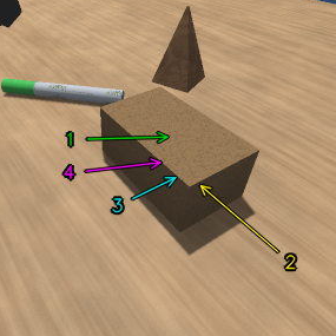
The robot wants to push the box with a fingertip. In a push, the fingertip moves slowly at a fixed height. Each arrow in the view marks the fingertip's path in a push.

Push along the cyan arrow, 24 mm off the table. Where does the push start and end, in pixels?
From (132, 198) to (175, 177)

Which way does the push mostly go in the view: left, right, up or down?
right

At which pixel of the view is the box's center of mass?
(168, 150)

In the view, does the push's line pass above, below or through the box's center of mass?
Below it

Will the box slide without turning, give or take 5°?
No.
